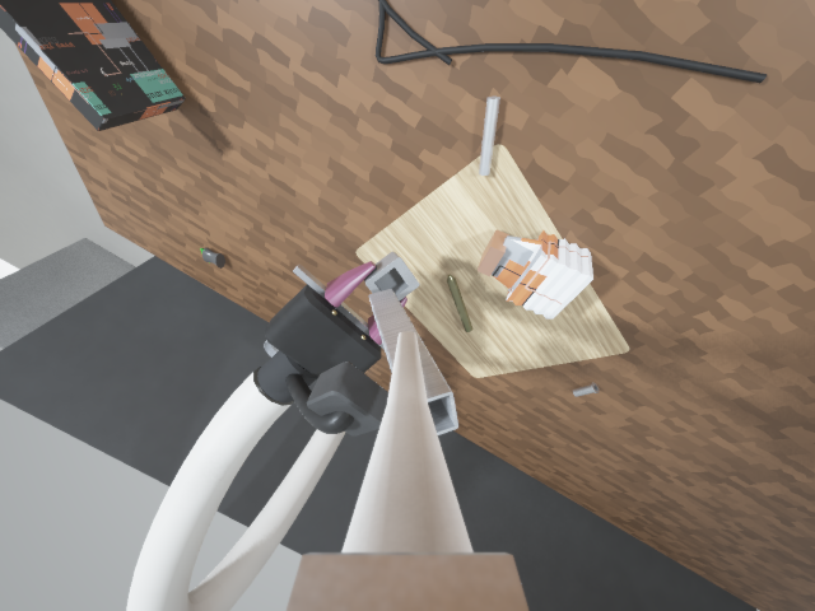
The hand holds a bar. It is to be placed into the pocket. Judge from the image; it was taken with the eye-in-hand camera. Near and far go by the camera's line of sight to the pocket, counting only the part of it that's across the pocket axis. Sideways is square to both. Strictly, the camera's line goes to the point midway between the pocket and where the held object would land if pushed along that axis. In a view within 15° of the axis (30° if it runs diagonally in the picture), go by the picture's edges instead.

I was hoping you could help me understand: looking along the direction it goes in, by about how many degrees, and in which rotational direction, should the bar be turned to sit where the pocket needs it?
23° counterclockwise
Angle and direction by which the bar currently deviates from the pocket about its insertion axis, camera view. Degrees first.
23° clockwise
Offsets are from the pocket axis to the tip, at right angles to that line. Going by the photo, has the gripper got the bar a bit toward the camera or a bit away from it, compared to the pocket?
A bit away from the camera, 5.9 mm.
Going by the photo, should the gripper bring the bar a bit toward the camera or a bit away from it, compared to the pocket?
A bit toward the camera, 5.9 mm.
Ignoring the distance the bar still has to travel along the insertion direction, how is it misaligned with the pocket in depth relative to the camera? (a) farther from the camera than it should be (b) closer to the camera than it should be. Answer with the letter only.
a
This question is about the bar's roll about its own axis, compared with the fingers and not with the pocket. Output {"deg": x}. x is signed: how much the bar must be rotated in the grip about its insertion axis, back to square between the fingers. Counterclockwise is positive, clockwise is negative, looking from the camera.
{"deg": -12}
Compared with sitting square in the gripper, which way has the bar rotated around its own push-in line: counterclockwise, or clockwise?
It has rotated counterclockwise, by 12 degrees.
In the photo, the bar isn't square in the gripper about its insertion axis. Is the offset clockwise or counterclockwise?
Counterclockwise
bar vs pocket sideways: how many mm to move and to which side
13.5 mm, right
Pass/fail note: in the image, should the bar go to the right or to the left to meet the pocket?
To the right
